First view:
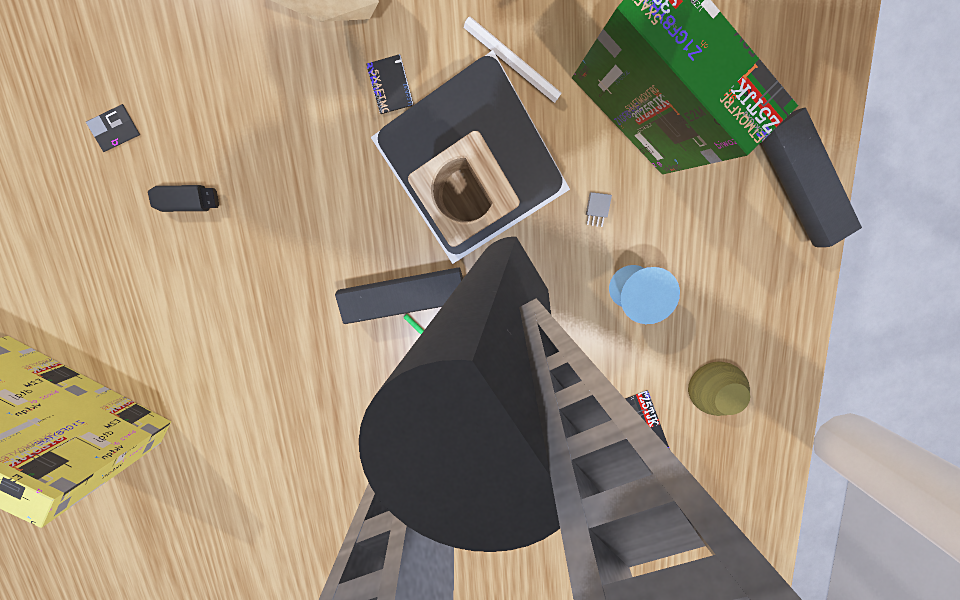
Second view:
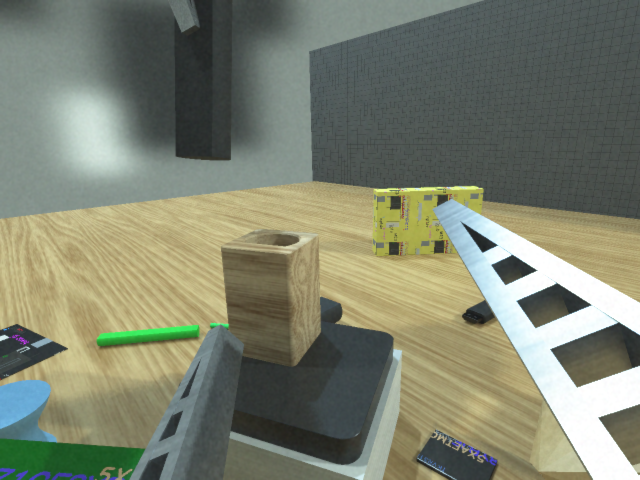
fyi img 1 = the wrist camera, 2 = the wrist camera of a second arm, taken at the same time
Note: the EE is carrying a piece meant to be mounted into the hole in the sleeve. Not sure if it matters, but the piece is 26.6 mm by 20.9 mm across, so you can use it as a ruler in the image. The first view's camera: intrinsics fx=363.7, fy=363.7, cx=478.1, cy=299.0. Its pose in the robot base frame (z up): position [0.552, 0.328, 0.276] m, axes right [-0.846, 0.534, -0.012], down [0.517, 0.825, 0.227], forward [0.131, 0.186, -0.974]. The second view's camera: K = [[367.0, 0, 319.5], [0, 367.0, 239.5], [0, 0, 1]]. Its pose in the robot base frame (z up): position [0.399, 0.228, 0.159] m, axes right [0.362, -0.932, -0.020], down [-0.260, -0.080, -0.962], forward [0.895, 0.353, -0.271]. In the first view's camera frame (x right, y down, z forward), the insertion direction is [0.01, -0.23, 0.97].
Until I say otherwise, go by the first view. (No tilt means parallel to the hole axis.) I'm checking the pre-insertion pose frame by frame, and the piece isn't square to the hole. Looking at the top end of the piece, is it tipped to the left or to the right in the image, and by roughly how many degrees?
To the left, about 8°

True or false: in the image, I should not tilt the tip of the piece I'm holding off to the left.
False

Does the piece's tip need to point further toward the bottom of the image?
Yes

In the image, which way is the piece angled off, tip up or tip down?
Tip up

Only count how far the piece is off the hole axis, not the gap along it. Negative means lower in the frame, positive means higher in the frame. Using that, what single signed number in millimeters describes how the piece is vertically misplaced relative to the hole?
-31 mm

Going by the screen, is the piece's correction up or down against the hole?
The correction is up on the screen.
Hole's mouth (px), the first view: (464,190)
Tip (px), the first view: (513,274)
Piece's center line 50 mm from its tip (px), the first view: (501,327)
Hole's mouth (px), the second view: (272,239)
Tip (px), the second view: (203,158)
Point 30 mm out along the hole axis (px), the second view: (268,178)
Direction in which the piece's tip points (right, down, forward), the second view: [-0.04, 0.99, 0.13]
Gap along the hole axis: 40 mm
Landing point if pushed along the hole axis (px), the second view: (211,234)
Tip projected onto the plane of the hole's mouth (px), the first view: (506,260)
